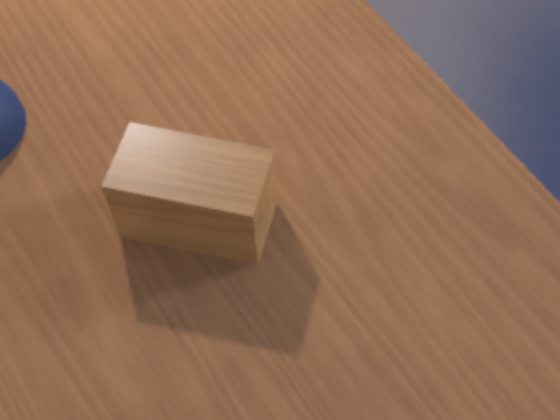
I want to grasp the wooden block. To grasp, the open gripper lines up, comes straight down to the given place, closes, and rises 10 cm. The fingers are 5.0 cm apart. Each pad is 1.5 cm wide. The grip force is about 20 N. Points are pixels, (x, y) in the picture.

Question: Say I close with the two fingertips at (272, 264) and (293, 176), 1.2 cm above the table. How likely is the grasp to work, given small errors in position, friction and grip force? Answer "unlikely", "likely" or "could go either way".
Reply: likely
